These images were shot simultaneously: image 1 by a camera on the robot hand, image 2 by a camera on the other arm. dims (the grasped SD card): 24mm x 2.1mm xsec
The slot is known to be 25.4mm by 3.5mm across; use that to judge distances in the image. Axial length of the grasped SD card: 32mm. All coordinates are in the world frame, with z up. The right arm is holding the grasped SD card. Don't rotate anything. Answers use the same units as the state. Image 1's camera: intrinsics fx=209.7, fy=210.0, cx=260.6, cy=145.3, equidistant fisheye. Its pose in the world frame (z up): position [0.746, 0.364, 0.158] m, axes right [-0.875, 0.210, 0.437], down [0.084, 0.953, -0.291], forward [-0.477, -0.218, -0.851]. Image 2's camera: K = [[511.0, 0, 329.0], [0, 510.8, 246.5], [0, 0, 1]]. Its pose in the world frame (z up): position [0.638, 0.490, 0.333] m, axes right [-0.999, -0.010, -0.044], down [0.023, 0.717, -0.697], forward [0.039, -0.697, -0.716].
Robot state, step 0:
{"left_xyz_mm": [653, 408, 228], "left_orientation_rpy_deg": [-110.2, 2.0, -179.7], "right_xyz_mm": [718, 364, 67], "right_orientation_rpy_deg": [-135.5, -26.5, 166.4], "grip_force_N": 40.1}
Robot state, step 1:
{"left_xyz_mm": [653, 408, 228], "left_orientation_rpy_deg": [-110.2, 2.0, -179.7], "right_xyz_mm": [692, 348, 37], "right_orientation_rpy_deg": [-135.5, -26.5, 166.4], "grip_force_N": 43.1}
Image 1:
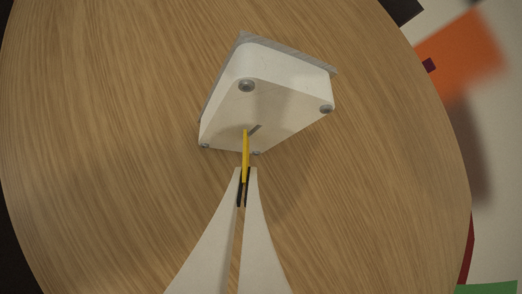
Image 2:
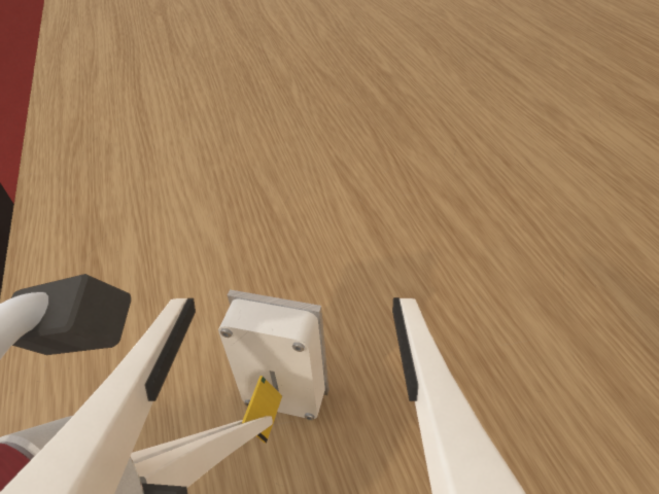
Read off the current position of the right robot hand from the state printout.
[692, 348, 37]
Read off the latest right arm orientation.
[-135.5, -26.5, 166.4]
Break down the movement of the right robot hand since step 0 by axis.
[-26, -16, -30]
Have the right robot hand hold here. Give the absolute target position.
[692, 348, 37]
